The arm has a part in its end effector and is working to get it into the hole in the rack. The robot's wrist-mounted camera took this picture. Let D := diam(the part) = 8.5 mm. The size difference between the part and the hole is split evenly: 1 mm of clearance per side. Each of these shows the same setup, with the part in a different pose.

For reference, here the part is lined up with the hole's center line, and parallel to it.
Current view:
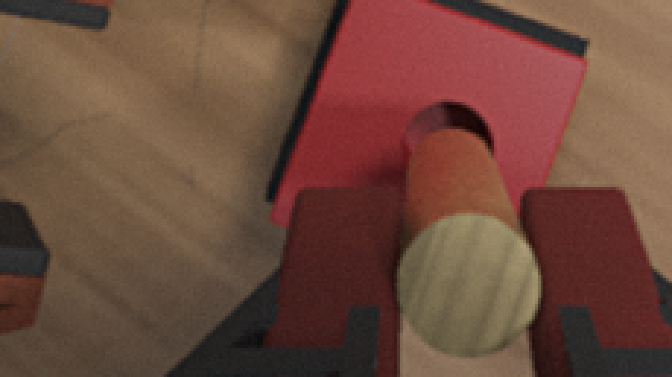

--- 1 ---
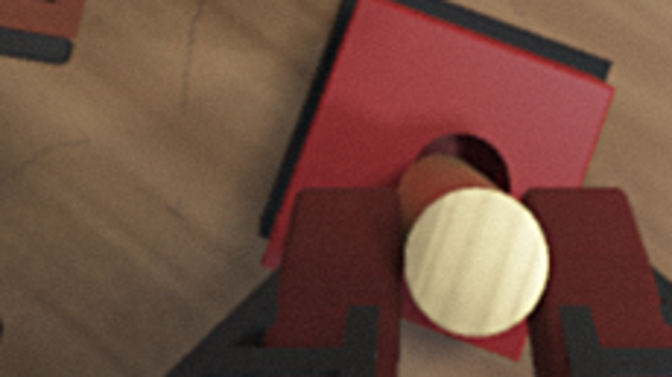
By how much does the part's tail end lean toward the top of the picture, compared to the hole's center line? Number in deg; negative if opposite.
6

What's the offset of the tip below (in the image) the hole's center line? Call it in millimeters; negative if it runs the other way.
1
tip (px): [439, 199]
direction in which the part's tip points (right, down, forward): [-0.04, 0.16, 0.99]

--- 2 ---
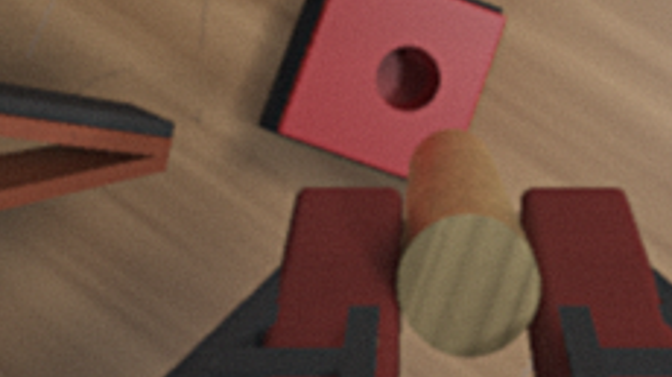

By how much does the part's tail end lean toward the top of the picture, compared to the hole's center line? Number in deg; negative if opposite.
-1

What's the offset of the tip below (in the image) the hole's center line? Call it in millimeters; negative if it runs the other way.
5
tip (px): [451, 172]
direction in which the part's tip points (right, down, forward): [0.00, 0.06, 1.00]

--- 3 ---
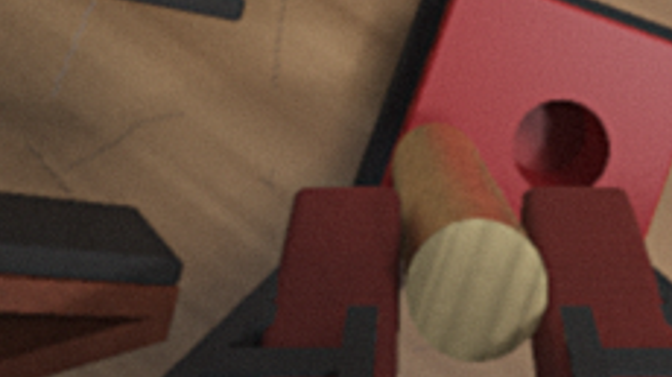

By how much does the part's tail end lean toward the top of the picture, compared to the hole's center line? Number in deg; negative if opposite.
-1

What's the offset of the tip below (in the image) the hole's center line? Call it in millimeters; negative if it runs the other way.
0
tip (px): [436, 166]
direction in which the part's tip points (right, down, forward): [-0.05, 0.04, 1.00]

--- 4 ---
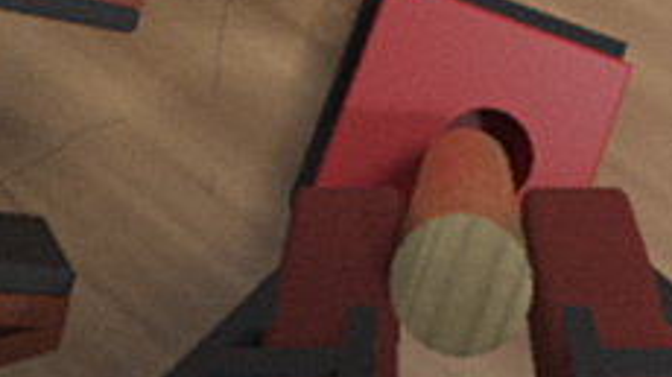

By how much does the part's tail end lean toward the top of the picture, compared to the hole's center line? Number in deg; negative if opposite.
0

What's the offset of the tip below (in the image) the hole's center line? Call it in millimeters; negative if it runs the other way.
0
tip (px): [465, 172]
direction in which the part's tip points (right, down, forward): [0.04, 0.06, 1.00]

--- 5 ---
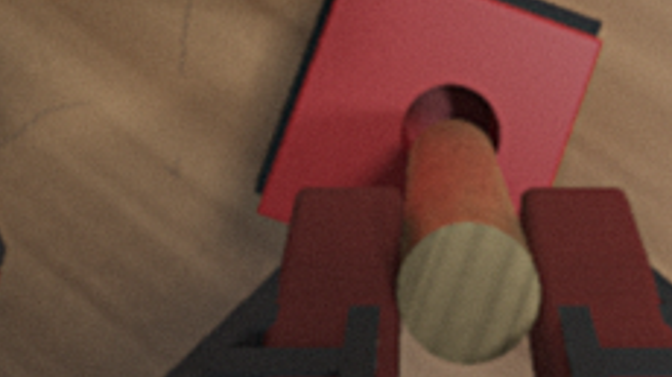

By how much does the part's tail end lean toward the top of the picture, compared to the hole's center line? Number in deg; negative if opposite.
-2

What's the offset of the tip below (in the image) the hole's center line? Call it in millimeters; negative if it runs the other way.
2
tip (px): [451, 163]
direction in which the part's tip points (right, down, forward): [0.00, 0.03, 1.00]
